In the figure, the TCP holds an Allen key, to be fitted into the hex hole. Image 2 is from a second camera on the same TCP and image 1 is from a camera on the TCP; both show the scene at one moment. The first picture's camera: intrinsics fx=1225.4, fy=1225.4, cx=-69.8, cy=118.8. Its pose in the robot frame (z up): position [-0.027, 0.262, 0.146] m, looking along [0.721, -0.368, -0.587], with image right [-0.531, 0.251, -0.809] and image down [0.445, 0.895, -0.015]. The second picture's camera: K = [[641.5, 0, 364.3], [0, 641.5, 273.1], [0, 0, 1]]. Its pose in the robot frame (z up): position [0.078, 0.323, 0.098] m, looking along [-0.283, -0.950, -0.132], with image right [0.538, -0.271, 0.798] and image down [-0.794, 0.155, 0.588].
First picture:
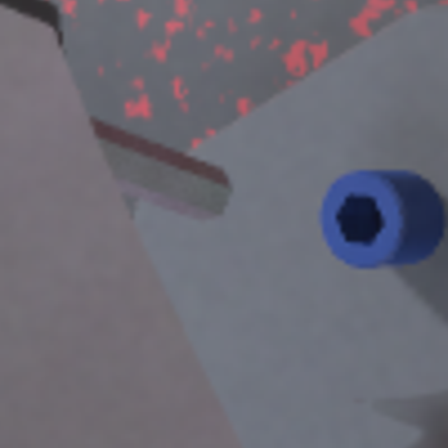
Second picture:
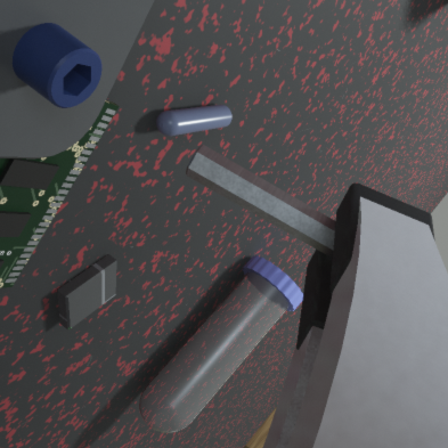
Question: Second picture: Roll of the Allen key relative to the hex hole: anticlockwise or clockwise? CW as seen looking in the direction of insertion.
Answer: anticlockwise
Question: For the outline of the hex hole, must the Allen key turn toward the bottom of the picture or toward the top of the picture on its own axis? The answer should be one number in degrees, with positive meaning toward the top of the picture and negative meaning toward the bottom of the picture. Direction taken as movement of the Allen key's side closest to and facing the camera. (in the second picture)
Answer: +18
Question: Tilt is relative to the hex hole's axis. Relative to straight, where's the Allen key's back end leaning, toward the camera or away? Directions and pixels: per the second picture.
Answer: It's leaning away from the camera.
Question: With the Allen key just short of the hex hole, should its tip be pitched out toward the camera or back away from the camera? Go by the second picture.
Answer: Back away from the camera
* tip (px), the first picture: (215, 196)
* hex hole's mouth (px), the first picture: (359, 219)
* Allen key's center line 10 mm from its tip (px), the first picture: (136, 166)
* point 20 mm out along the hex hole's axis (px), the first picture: (238, 226)
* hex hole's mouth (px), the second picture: (77, 80)
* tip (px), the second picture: (192, 159)
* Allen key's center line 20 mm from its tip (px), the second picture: (302, 221)
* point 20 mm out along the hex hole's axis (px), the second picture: (173, 151)
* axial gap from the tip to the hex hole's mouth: 21.9 mm
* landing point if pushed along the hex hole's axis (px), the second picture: (90, 83)
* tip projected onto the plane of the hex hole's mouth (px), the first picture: (349, 192)
